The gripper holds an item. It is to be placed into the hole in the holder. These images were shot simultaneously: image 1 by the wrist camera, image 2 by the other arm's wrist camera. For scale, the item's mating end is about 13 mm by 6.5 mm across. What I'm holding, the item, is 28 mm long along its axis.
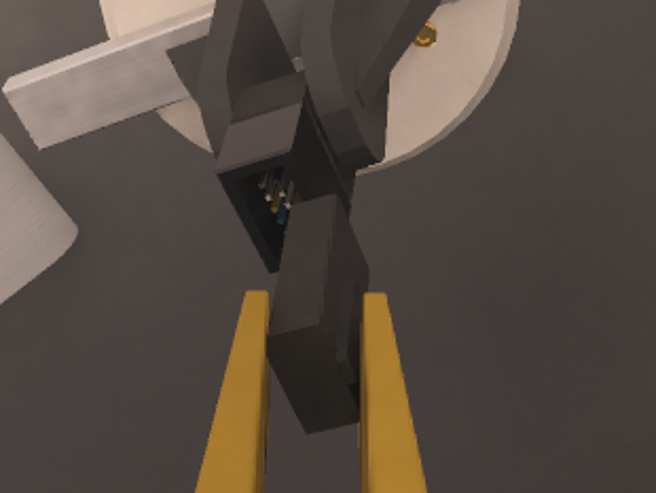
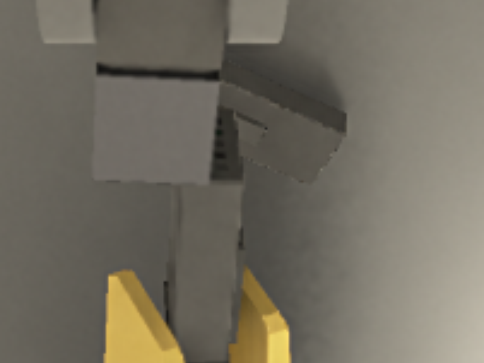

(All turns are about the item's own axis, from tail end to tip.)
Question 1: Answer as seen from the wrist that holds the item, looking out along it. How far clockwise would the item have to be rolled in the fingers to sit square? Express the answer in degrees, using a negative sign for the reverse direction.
22
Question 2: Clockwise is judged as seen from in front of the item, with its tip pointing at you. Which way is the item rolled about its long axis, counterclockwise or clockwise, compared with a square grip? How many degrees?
22 degrees clockwise
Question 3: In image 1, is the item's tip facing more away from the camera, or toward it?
away
